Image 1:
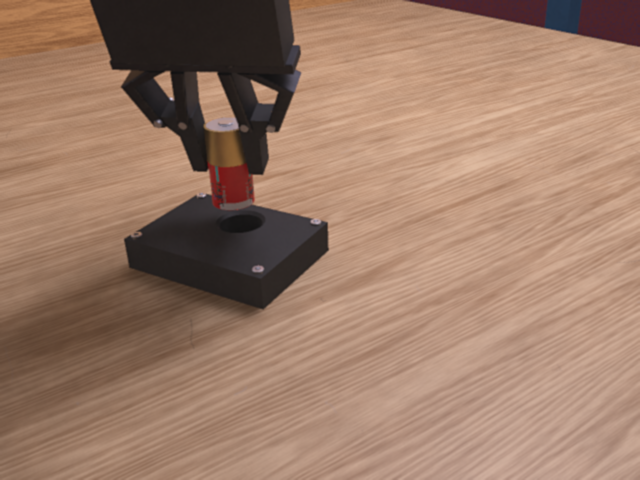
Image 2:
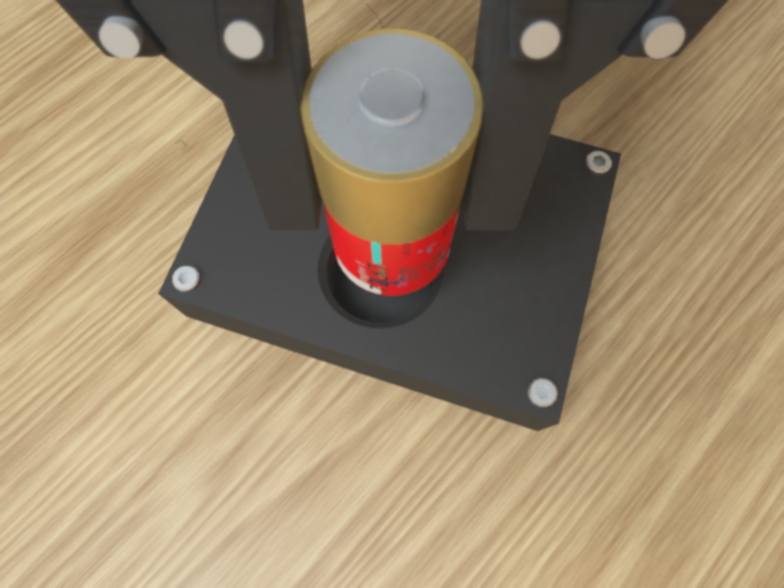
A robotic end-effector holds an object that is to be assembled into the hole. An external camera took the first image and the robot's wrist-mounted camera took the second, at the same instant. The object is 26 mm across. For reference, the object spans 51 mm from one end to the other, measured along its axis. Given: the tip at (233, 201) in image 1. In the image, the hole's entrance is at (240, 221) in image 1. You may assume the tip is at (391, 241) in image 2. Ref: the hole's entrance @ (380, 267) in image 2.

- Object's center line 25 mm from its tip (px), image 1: (230, 163)
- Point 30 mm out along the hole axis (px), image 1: (236, 177)
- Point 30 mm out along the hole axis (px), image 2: (377, 213)
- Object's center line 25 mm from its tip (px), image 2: (391, 186)
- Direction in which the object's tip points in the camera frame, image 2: [0.00, 0.31, 0.95]
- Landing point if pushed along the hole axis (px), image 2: (391, 263)
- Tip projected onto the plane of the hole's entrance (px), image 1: (235, 221)
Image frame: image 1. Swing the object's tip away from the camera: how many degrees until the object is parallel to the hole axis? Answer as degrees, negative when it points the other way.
0
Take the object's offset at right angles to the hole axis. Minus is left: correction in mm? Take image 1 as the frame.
3 mm
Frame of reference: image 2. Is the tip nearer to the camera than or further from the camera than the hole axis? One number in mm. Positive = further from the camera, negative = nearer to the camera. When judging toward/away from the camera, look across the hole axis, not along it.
1
